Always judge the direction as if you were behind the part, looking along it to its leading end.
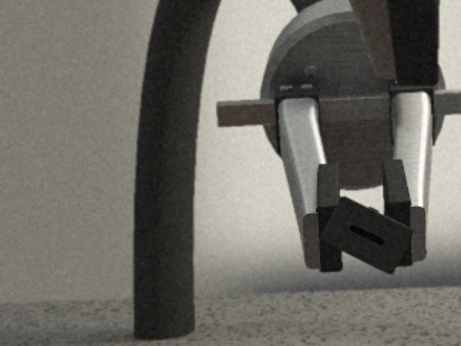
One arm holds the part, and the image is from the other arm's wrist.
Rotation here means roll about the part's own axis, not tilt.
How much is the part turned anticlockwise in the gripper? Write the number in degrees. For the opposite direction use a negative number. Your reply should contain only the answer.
30
